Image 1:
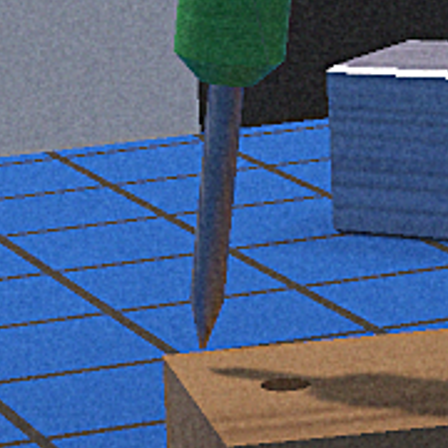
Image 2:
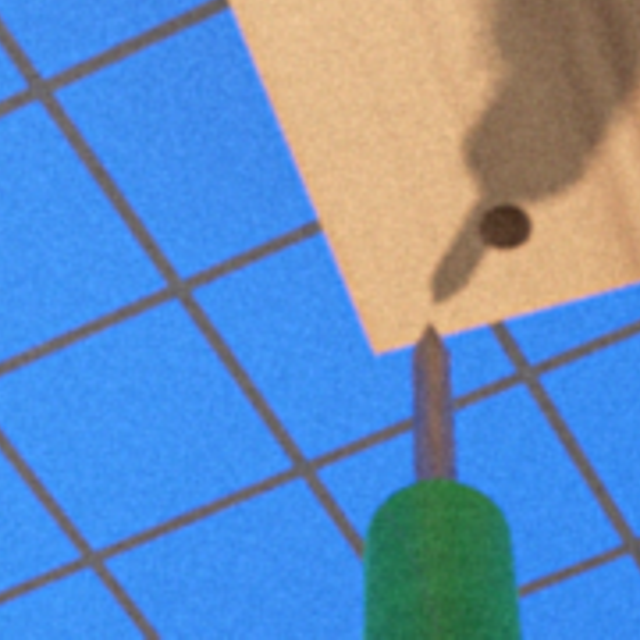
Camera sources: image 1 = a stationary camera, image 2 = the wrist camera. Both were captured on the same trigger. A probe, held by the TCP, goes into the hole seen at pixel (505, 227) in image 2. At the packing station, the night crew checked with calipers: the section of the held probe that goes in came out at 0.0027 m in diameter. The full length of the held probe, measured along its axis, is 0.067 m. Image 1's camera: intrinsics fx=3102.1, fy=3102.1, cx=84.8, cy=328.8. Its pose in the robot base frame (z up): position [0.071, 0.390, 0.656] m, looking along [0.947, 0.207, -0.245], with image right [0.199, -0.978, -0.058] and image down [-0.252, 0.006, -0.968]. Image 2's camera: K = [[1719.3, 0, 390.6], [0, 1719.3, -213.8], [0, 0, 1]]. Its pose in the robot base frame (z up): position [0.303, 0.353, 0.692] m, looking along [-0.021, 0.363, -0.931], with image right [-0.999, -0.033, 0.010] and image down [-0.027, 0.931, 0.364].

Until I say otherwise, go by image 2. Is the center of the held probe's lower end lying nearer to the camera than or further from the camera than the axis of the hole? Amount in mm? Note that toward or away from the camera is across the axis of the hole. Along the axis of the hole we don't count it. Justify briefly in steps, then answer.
Image 2: tip at x=429, y=324, hole at x=505, y=227
Image 1: tip at x=202, y=349, hole at x=285, y=384
Let g be the gap along the axis, d the offset away from image 2's camera, and s the offset to the right in image 2
s ≈ -5.7 mm
In image 2 it looks 5.9 mm out along the axis: 0.59 g + 0.81 d + 0.03 s = 5.9
In image 1 it looks 3.0 mm out along the axis: 0.96 g + 0.01 d - 0.27 s = 3.0
Solving: g = 1.5 mm, d = 6.4 mm
Answer: further, 6.4 mm
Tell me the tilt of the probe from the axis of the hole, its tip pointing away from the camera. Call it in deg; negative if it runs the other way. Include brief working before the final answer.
Tip at x=429, y=324
20 mm back along its center line: x=437, y=511
If it were straight, that would be at x=440, y=549
The difference has a component of 36.4 px nearer to the camera
At about 13.39 px/mm, that's 36.4 / 13.39 = 2.7 mm
Its rear end leans asin(2.7 / 20) = 8° that way, so its tip points further from the camera
Answer: +8
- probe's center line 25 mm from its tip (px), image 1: x=231, y=26
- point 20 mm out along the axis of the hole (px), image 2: x=530, y=437
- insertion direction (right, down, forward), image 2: [-0.01, -0.36, 0.93]
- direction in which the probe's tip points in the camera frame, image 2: [0.00, -0.23, 0.97]
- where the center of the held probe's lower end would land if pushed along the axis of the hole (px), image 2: x=428, y=310
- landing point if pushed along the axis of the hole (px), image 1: x=203, y=367
